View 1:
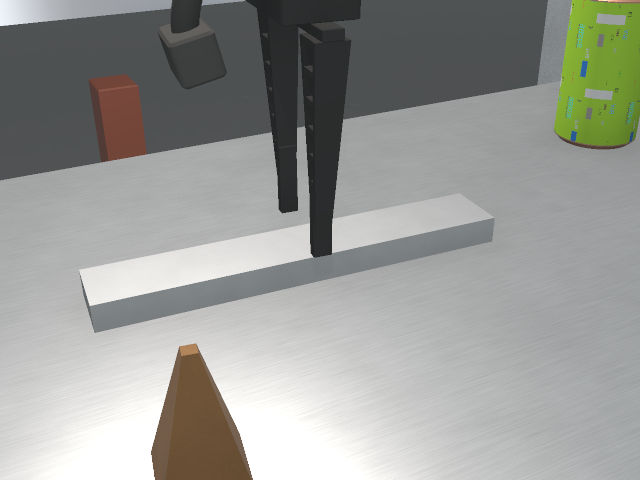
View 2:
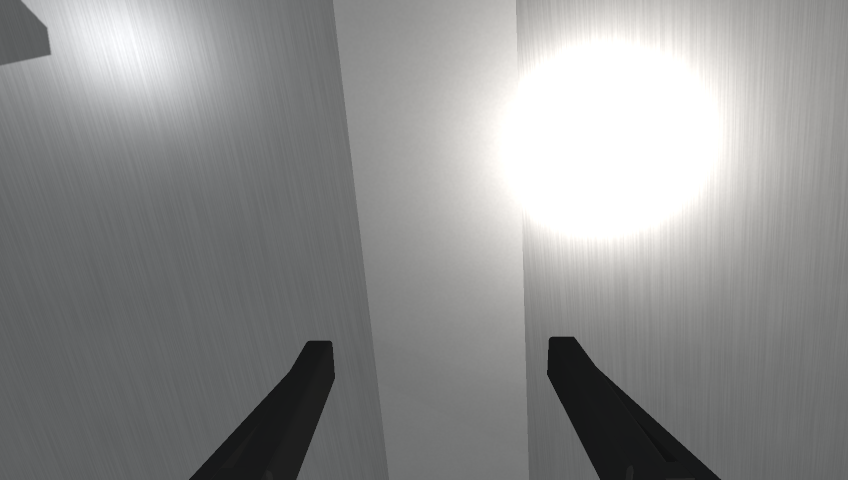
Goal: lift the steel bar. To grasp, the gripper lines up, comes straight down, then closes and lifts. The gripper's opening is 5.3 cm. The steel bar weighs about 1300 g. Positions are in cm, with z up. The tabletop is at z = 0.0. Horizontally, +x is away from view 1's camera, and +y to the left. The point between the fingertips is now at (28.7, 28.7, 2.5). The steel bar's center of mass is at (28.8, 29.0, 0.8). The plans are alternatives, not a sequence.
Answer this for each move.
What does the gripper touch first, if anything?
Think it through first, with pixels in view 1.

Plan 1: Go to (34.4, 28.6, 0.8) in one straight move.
Path of the gripper's tip: (303, 230) to (307, 214)
Height above the table: 2.5 cm to 0.8 cm
After 3.0 cm, a finger hits the steel bar at (328, 239).
Answer: The steel bar

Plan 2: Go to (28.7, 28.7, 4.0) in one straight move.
Path of the gripper's tip: (303, 230) to (303, 207)
Height above the table: 2.5 cm to 4.0 cm
Nothing is in the way.
Answer: Nothing

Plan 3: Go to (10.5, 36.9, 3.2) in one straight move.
Path of the gripper's tip: (303, 230) to (73, 441)
Height above the table: 2.5 cm to 3.2 cm
After 13.9 cm, a finger hits the pyramid at (170, 402).
Answer: The pyramid
